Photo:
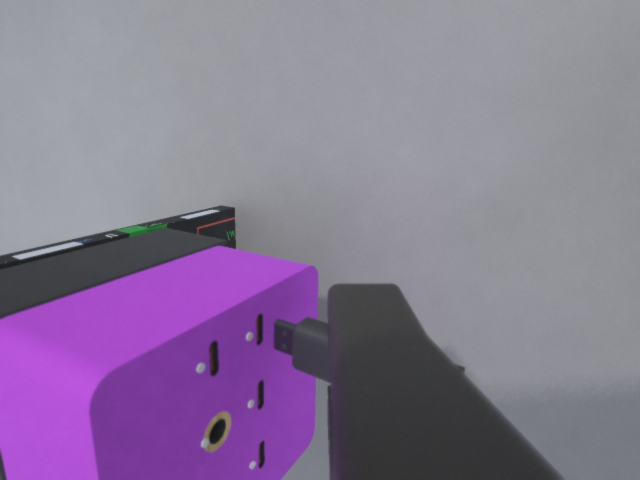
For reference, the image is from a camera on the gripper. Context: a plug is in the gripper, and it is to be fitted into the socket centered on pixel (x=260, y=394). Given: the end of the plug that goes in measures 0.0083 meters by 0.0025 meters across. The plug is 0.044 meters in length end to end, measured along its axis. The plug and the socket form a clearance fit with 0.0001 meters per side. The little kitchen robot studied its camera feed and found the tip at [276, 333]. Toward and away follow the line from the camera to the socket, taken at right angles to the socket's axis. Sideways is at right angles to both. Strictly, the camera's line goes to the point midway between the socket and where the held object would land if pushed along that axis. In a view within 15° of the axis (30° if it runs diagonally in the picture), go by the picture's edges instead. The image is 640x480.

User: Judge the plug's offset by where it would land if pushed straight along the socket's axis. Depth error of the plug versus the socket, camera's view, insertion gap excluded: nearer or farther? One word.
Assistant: nearer

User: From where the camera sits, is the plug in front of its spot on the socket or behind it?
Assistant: in front

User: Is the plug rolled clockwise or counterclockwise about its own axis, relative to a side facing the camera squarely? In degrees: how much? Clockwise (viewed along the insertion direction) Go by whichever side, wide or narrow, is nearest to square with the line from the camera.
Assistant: counterclockwise, 35°

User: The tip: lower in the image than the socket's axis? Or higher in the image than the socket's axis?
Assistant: higher

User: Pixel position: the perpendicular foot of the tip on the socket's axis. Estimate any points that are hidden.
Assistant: [276, 401]

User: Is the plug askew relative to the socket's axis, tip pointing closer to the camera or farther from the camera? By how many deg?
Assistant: closer, 1°

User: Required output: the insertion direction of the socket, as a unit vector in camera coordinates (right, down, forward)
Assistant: [-0.87, -0.16, 0.48]

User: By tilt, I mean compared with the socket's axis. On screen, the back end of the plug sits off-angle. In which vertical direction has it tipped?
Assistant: Down

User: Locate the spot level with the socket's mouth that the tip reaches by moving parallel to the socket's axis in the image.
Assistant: [260, 328]

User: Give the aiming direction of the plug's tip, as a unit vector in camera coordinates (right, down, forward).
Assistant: [-0.86, -0.19, 0.46]
